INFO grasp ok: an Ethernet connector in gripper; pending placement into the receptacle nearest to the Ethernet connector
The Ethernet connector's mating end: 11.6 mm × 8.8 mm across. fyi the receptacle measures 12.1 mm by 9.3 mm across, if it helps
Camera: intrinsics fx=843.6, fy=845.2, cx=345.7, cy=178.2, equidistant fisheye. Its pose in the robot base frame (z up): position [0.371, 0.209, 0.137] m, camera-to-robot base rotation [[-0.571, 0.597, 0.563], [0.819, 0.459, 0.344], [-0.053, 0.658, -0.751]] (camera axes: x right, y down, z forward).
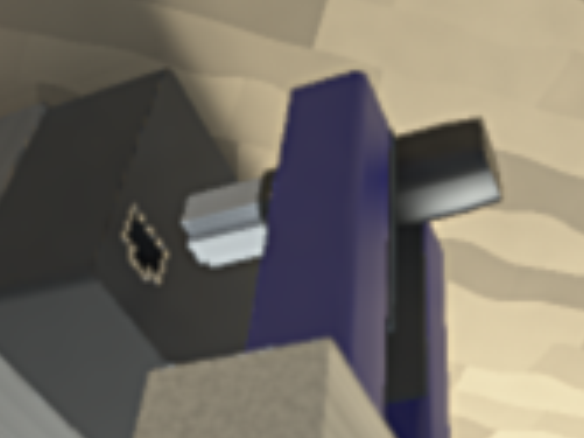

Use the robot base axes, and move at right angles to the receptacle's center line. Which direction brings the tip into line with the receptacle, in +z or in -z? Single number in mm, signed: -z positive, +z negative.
0
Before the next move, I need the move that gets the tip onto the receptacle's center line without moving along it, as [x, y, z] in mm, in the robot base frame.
[0.0, 0.0, 0.1]
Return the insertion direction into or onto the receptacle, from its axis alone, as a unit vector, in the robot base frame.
[0.83, -0.56, 0.00]
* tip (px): [199, 231]
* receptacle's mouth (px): [145, 244]
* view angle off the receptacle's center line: 60 degrees
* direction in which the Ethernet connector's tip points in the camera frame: [-0.93, 0.24, 0.27]
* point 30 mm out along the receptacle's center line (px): [292, 209]
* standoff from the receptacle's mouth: 12 mm
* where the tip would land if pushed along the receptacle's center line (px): [146, 244]
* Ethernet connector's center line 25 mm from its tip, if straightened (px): [327, 200]
